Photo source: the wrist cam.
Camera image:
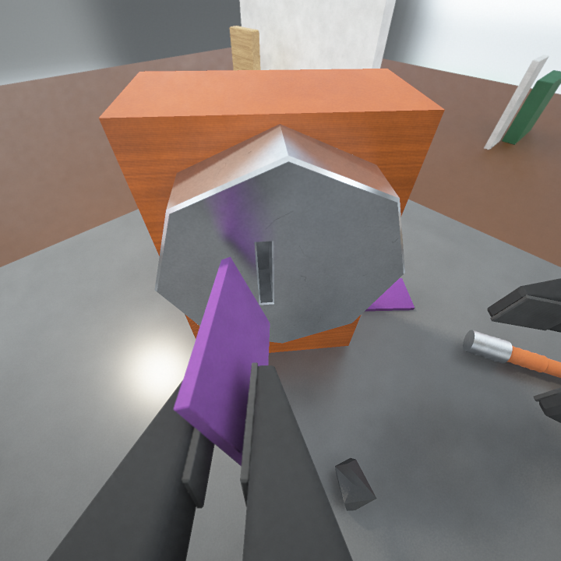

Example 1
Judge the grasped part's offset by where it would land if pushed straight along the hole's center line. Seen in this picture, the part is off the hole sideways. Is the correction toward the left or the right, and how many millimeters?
Toward the right, 6.4 mm
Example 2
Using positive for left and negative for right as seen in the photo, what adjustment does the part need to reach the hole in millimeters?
-6.4 mm
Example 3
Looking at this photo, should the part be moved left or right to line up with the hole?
It should be moved right.
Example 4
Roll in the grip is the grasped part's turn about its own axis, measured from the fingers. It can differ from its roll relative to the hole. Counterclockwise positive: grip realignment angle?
-22°
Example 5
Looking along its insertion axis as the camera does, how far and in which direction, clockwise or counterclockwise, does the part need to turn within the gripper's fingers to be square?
It needs to turn 22° clockwise in the fingers.
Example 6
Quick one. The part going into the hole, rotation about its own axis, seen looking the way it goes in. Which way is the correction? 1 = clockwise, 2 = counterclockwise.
1
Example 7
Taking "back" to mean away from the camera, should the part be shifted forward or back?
back
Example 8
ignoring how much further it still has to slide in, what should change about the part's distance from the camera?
make it farther
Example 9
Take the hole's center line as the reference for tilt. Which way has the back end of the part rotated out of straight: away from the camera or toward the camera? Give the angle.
Toward the camera, 13°
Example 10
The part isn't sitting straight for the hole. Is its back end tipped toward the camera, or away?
Toward
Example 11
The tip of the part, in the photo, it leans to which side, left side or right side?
right
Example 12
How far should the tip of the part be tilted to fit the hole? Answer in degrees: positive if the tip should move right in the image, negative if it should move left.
-6°
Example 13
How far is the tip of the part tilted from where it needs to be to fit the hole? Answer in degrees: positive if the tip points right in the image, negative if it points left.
+6°
